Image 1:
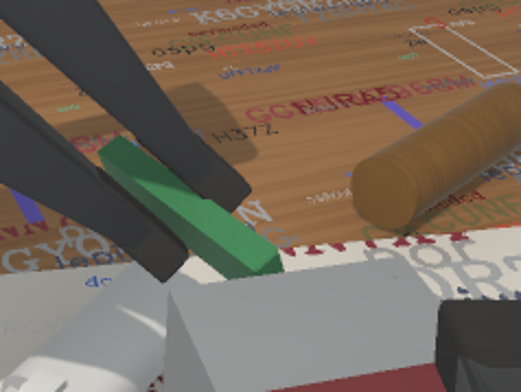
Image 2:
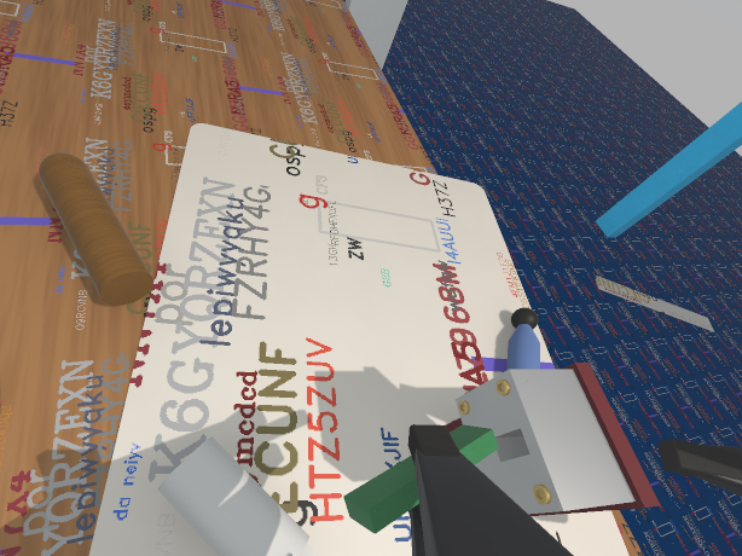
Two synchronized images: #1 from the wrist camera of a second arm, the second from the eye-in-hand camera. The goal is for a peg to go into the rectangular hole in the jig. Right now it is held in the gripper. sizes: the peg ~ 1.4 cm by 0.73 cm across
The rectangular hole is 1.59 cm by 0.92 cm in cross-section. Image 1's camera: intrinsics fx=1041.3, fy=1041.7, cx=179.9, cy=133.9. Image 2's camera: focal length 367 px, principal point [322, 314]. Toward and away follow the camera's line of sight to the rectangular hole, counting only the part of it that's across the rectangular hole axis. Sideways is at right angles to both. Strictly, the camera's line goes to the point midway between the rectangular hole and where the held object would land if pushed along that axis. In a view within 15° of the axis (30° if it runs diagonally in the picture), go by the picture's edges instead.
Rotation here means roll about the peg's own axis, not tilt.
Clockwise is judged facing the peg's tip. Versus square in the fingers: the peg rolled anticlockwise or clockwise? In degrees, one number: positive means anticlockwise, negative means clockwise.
-22
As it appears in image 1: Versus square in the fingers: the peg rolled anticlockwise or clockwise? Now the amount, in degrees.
clockwise, 22°
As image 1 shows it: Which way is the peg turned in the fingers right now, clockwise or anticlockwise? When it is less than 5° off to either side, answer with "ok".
clockwise
